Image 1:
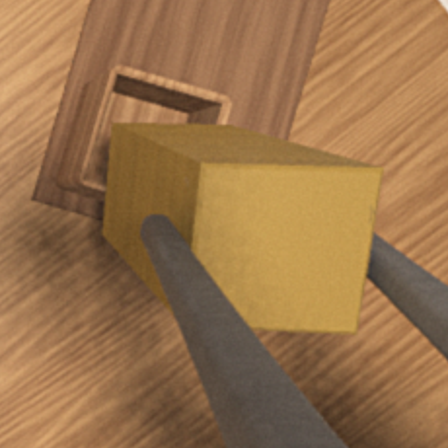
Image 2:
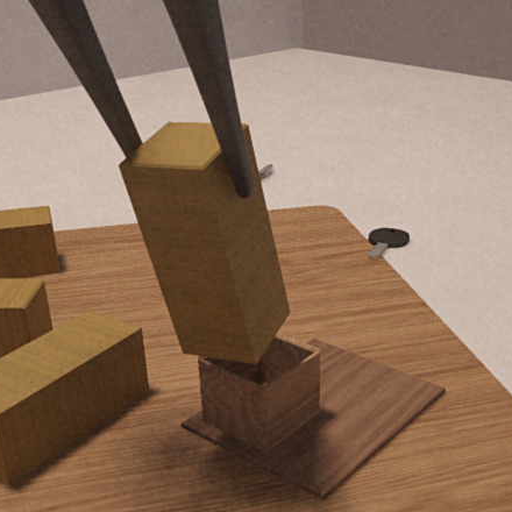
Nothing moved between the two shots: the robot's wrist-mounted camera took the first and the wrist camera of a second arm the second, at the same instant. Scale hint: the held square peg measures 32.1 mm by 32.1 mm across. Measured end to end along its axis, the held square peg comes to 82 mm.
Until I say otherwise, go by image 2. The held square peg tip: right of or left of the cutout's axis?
left
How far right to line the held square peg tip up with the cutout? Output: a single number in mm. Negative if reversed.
8.2
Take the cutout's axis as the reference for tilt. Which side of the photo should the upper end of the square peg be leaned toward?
The right.
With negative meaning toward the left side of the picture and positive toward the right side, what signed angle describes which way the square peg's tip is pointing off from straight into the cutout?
+10°
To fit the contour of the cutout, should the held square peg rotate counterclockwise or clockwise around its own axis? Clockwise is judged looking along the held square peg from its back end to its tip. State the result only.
clockwise
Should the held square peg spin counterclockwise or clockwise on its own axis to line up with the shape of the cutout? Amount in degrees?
clockwise, 15°
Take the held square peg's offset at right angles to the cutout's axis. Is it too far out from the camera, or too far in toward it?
Too far in toward the camera, 9.9 mm.
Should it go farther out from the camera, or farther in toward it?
Farther out from the camera, 9.9 mm.
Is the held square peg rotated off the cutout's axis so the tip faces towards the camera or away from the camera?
away
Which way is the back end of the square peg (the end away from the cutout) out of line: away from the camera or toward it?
Toward it
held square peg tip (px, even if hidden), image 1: [164, 180]
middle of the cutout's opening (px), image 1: [155, 140]
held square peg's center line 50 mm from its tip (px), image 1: [224, 216]
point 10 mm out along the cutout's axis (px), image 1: [167, 137]
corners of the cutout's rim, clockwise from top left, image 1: [118, 72], [224, 103], [192, 208], [87, 178]
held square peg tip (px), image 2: [238, 334]
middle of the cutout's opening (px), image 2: [259, 354]
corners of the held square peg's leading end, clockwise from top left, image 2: [222, 307], [288, 315], [255, 364], [186, 353]
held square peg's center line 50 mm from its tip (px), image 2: [207, 225]
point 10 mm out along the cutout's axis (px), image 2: [258, 333]
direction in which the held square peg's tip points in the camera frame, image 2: [0.15, 0.78, 0.61]
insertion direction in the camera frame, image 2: [-0.01, 0.87, 0.48]
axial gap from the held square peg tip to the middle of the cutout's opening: 15.5 mm
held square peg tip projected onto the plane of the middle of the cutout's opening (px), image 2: [239, 367]
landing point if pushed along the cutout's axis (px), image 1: [145, 182]
